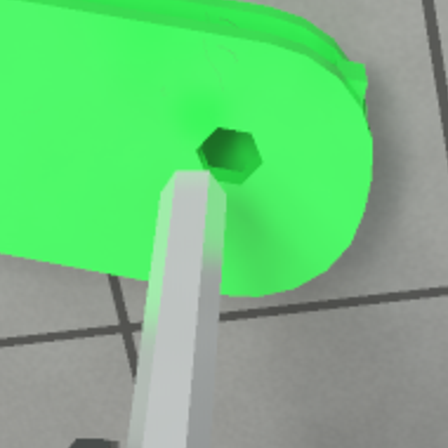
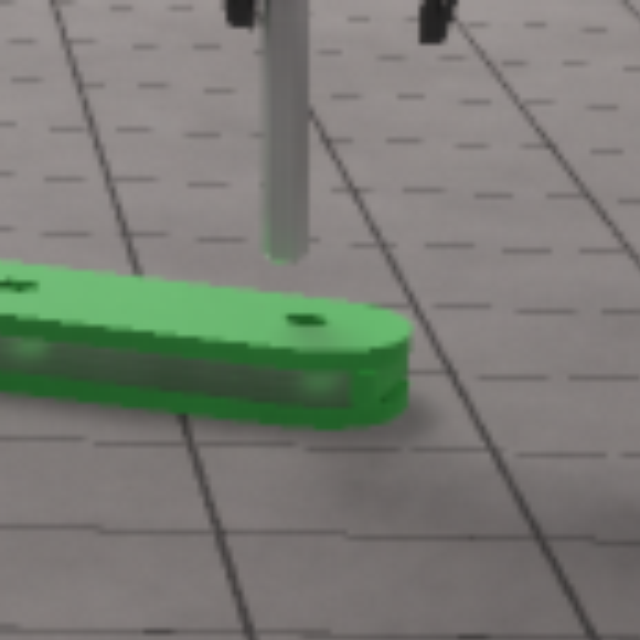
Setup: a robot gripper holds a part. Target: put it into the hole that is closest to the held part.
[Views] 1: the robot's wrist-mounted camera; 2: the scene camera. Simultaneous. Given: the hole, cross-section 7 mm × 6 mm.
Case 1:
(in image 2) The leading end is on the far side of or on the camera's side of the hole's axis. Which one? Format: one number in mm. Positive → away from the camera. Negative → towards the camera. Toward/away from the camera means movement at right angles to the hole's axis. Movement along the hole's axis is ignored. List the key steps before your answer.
Image 2: leading end at (284, 255), hole at (306, 319)
Image 1: leading end at (193, 191), hole at (229, 156)
Let g be the gap along the axis, d the offset away from image 2's camera, and s the offset to the right in image 2
s ≈ -3.2 mm
In image 2 it looks 8.3 mm out along the axis: 0.97 g + 0.23 d = 8.3
In image 1 it looks 3.6 mm out along the axis: 0.46 g - 0.88 d - 0.1 s = 3.6
Solving: g = 8.4 mm, d = 0.7 mm
=> 0.7

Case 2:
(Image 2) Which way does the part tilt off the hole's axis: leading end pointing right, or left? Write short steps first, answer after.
Leading end at (284, 255)
30 mm back along its center line: (285, 35)
If it were straight, that would be at (292, 25)
The difference has a component of 7.1 px left
At about 7.71 px/mm, that's 7.1 / 7.71 = 0.9 mm
Its tail end leans asin(0.9 / 30) = 2° that way, so its leading end points right
=> Right

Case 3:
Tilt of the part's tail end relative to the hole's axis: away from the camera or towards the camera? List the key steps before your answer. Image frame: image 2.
If it were straight, the part would be seen about 77° from end-on
It's seen about 67° from end-on
Its tail end leans 77 - 67 = 10° towards the camera, so its leading end points away from the camera
=> Towards

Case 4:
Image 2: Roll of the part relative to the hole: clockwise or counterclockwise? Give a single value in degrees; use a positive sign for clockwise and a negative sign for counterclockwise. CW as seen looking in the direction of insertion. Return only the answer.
-10
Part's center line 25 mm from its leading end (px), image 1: (174, 389)
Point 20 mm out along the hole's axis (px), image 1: (224, 261)
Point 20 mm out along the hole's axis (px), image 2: (311, 169)
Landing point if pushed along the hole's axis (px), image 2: (282, 317)
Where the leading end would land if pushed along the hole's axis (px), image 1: (197, 151)
